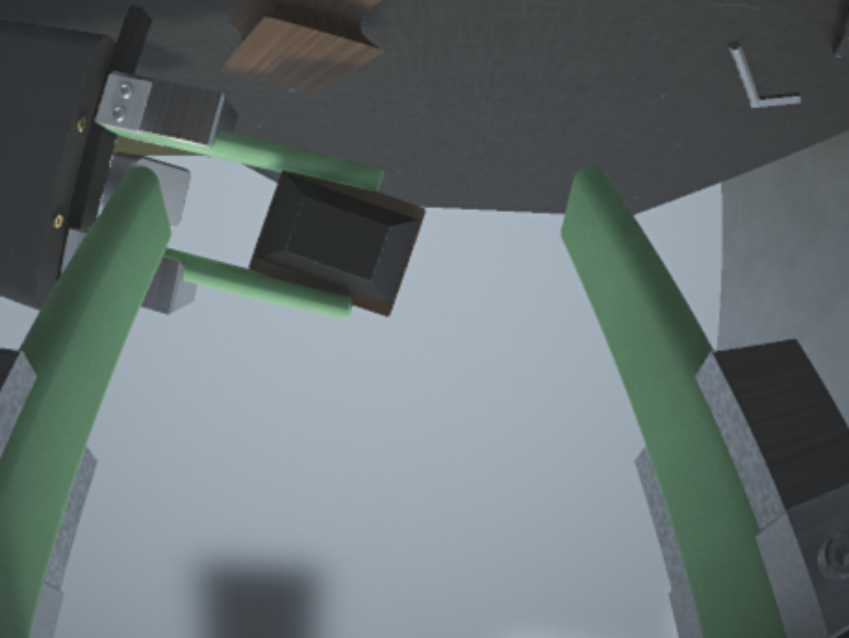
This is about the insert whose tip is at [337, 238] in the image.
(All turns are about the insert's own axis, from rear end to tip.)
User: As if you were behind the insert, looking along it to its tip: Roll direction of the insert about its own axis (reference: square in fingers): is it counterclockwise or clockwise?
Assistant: Counterclockwise

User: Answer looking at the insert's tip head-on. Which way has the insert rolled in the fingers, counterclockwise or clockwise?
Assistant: Clockwise
